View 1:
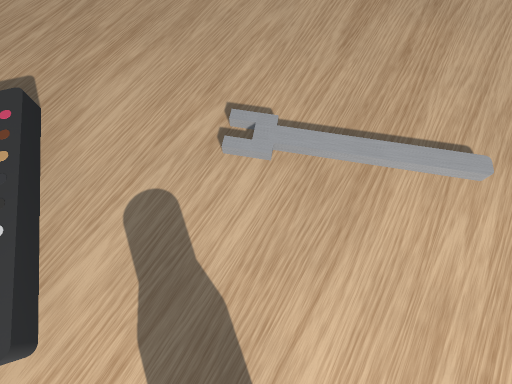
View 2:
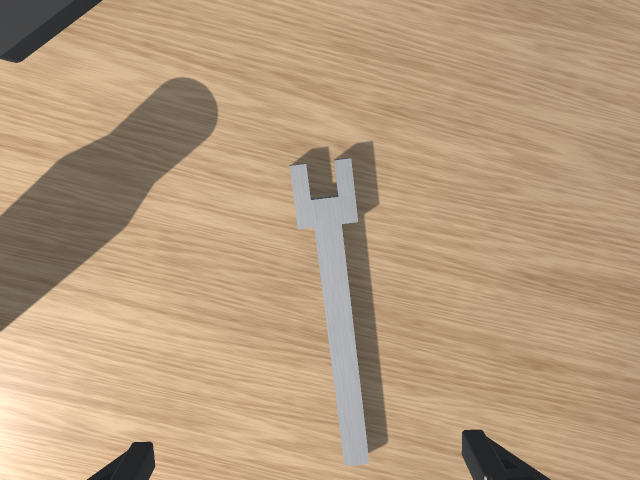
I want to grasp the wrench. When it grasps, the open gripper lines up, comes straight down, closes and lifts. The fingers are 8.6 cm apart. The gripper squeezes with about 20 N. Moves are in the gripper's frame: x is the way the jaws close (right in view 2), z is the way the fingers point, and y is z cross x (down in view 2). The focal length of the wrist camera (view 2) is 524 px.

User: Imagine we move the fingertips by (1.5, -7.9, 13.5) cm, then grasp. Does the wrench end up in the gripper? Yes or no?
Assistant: No

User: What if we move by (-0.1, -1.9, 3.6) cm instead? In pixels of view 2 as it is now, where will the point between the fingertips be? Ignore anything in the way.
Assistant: (305, 338)
